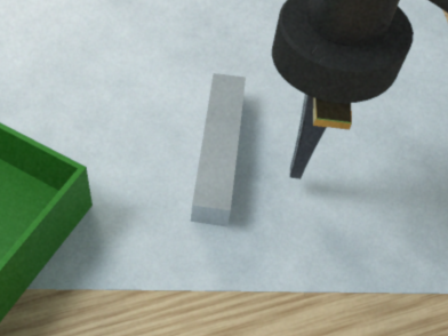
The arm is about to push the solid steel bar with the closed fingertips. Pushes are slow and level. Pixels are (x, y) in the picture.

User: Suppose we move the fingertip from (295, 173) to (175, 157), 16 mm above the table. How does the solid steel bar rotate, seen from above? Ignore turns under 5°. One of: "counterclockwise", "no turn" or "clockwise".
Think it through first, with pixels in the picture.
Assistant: In the picture, it goes mostly left.
The center of mass is at (219, 144).
The push's line passes below the center of mass.
Pushing left, below the center of mass, turns it clockwise.
Answer: clockwise
